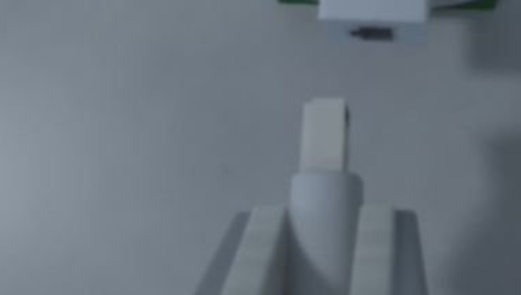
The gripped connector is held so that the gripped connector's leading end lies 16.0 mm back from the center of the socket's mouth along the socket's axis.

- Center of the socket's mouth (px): (376, 33)
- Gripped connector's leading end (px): (331, 105)
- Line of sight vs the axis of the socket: 76°
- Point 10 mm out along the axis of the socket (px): (374, 79)
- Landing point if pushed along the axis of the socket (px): (337, 31)
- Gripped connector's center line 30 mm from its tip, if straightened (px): (320, 259)
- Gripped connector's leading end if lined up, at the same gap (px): (372, 107)
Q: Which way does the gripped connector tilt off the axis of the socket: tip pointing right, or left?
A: Left
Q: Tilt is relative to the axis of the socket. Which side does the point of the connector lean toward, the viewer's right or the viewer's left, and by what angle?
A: The viewer's left, 2°
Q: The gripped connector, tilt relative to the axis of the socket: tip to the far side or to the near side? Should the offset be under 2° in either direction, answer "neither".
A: Far side
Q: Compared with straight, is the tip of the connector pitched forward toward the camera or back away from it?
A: The tip is pitched back away from the camera.
